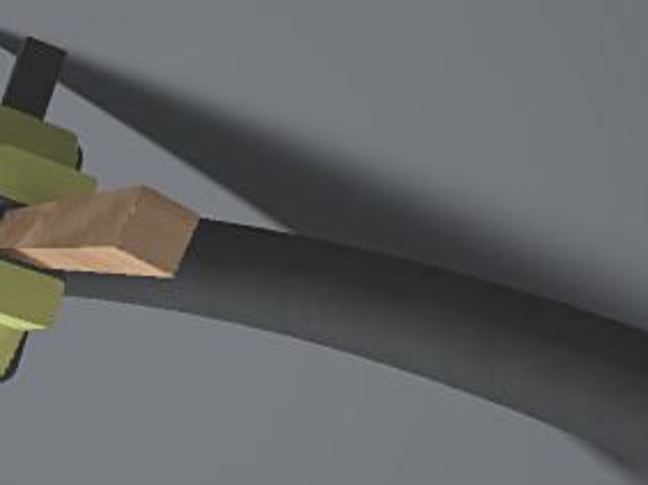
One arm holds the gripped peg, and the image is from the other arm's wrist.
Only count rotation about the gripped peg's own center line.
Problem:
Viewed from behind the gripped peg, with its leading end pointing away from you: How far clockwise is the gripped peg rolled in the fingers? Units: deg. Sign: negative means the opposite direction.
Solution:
-7

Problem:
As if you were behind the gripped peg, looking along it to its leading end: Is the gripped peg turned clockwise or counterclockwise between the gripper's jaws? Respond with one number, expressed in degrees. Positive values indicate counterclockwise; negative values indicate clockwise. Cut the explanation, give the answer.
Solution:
7

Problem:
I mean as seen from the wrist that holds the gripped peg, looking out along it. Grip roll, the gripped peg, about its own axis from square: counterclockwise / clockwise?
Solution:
Counterclockwise
